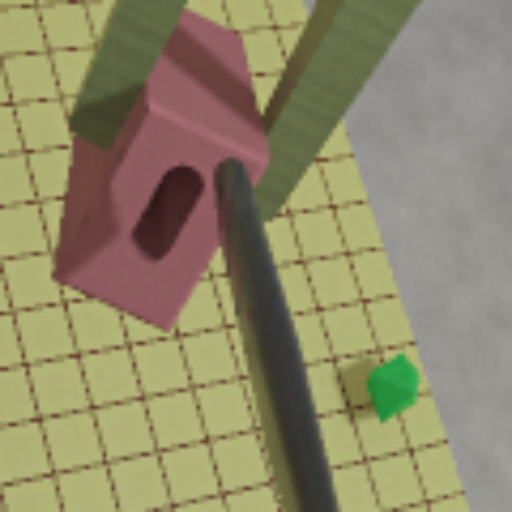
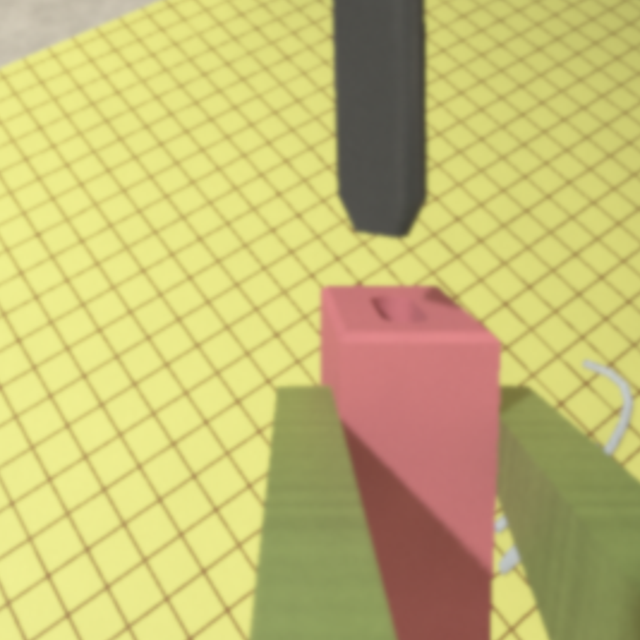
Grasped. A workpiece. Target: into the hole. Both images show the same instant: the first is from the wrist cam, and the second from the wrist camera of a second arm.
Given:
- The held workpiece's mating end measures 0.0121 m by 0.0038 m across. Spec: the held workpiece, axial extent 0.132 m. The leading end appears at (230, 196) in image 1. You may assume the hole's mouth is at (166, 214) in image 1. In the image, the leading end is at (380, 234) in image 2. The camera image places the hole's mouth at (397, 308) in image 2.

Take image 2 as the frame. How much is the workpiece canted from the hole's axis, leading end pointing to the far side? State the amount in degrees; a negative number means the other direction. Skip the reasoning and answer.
1.4

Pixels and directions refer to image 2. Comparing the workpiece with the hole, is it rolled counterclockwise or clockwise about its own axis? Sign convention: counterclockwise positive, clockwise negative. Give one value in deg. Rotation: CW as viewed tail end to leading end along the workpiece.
34.0

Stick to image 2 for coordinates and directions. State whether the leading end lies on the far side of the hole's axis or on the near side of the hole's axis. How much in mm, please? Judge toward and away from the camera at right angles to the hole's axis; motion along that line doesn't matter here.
9.3 mm to the near side
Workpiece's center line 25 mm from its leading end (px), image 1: (255, 291)
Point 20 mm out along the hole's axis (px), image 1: (167, 284)
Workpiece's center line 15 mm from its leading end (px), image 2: (378, 89)
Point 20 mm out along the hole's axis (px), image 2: (401, 137)
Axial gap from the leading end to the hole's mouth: 10.0 mm
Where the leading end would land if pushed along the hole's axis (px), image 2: (379, 327)
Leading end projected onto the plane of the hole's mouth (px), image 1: (226, 166)
